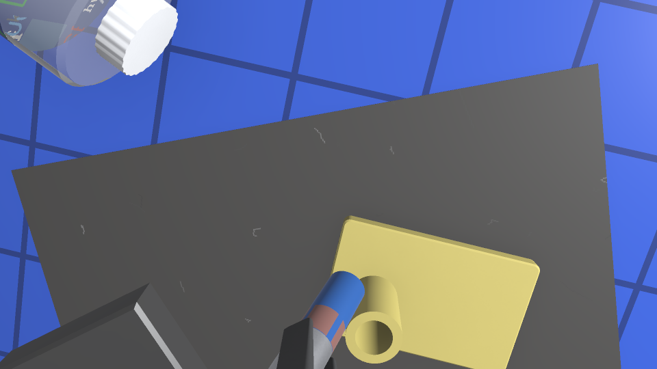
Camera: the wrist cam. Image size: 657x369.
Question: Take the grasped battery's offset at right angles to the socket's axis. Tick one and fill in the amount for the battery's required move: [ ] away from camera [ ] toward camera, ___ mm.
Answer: Away from camera, 22.8 mm

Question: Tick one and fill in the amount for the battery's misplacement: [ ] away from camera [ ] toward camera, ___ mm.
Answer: Toward camera, 22.8 mm

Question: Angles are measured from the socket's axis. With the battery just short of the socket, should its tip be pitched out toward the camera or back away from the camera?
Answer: Back away from the camera

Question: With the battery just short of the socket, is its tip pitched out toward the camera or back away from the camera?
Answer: Out toward the camera

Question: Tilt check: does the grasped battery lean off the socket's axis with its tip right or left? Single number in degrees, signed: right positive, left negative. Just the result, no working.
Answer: 19

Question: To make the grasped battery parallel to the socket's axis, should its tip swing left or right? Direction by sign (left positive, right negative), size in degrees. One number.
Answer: 19

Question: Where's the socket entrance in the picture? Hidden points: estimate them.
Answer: (373, 337)

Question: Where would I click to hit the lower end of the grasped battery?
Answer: (347, 286)

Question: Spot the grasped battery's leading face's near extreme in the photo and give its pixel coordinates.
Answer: (345, 270)

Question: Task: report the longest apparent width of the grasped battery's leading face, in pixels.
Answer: 38

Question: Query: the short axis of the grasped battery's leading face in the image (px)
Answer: 27

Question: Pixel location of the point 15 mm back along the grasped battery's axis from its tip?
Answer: (331, 312)

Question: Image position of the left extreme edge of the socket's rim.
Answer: (355, 336)

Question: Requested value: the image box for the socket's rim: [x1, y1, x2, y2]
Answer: [355, 320, 392, 354]

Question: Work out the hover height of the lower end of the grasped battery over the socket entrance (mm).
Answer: 4.1

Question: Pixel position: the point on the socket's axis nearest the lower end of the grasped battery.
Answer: (374, 343)

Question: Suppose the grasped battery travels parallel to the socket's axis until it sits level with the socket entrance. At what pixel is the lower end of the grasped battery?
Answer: (347, 281)
